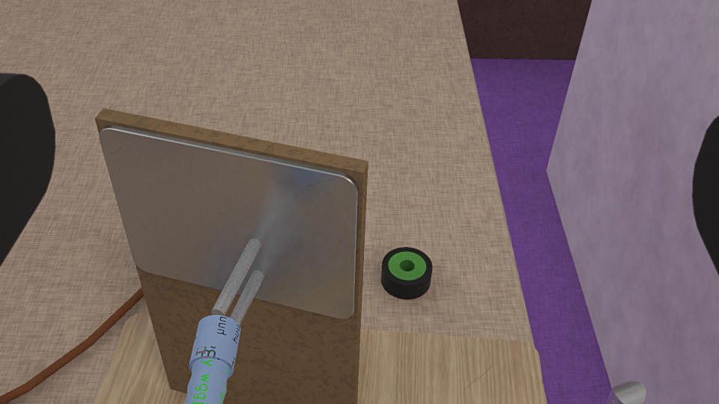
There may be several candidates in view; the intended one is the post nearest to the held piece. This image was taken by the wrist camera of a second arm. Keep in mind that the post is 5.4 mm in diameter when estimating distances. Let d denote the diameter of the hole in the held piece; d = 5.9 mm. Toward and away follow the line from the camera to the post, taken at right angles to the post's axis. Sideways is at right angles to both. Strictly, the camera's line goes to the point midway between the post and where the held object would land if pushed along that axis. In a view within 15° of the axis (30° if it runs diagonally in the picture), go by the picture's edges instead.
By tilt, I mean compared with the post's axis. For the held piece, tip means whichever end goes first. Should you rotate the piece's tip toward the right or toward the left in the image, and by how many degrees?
Toward the right, 13°
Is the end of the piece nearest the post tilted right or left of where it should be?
left
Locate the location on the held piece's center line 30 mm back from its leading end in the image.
(205, 397)
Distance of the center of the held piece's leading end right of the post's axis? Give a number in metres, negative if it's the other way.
0.0029
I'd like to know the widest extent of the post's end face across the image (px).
14 px
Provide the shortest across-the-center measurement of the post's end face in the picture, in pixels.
8 px
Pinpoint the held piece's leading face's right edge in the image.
(239, 332)
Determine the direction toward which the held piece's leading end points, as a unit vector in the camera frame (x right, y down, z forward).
[0.03, -0.70, 0.71]
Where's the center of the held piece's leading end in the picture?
(219, 327)
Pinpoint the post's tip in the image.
(217, 313)
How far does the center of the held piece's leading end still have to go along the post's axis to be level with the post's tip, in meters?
0.0053 m
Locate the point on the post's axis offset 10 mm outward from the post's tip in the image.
(207, 334)
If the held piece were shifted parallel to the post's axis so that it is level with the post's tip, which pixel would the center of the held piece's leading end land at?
(225, 316)
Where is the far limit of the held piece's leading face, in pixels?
(214, 338)
